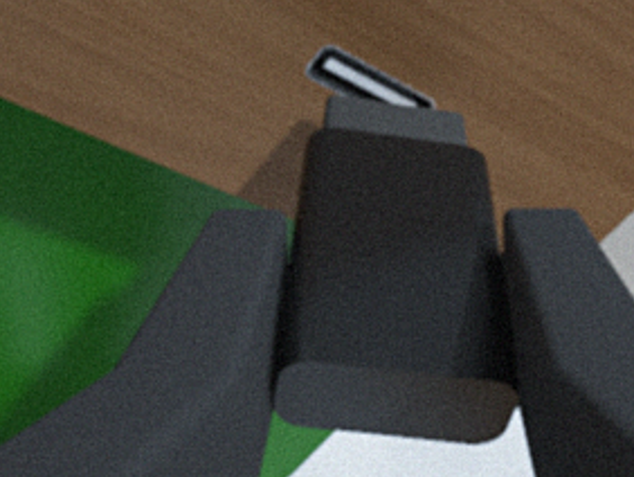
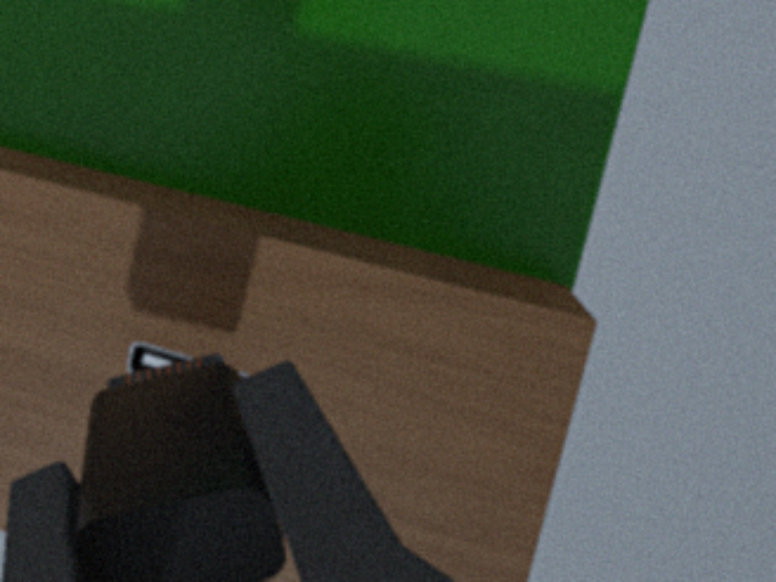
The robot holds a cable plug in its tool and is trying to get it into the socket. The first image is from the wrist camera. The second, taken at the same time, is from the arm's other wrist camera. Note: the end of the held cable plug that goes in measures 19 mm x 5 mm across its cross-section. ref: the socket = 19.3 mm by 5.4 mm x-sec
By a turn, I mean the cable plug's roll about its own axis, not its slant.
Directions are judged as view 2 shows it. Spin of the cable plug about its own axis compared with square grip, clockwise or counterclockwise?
Clockwise
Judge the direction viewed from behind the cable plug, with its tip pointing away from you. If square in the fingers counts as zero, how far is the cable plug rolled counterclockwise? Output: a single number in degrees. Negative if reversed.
-11
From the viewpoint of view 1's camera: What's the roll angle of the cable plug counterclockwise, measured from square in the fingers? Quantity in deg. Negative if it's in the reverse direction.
-11
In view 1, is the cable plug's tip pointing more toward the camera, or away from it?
Away
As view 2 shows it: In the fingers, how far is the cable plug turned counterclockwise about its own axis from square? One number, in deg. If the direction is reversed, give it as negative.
-11
